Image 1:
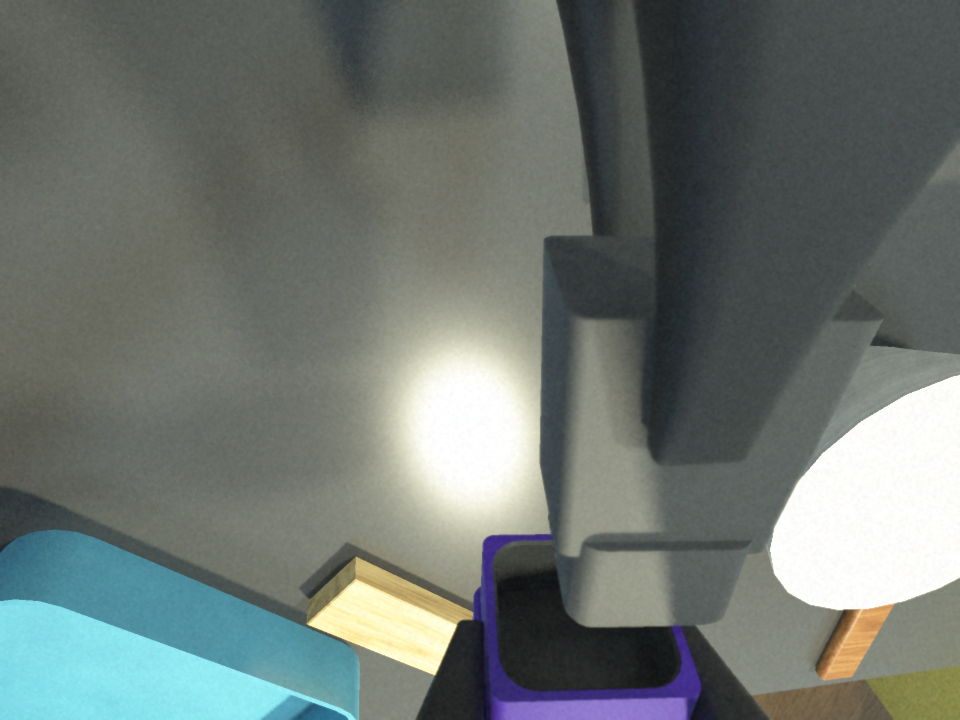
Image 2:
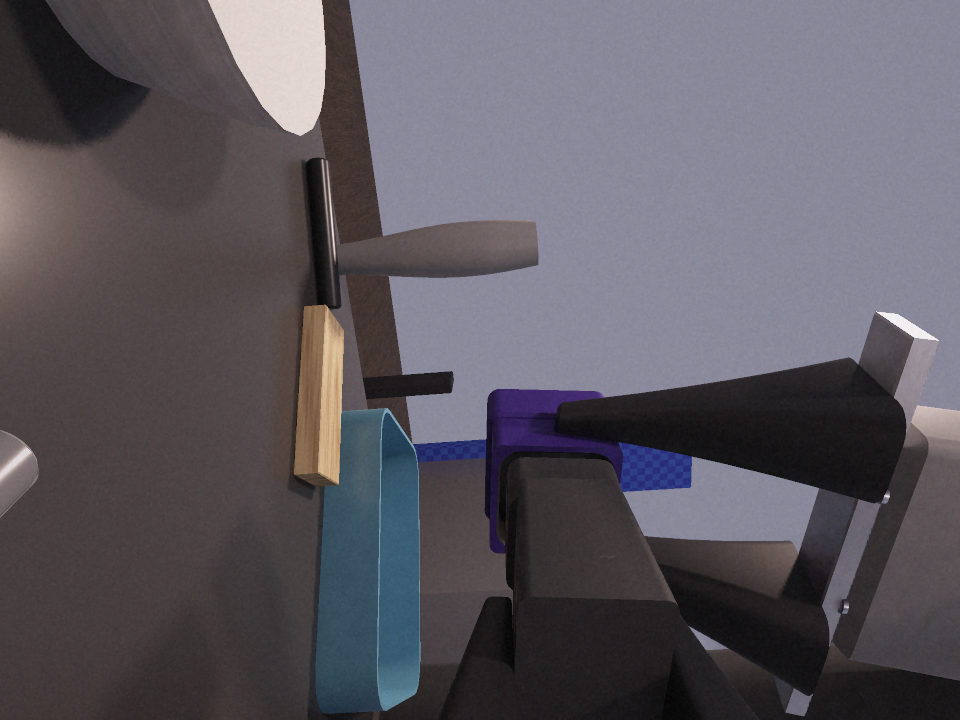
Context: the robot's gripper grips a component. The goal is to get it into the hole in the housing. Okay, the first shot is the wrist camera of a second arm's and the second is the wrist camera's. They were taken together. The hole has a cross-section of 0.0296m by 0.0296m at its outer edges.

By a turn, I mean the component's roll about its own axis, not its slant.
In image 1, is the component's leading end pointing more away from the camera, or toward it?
Away
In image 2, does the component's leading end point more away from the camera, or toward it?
Away
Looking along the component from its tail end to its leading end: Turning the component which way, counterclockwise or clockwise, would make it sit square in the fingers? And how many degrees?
0.0°
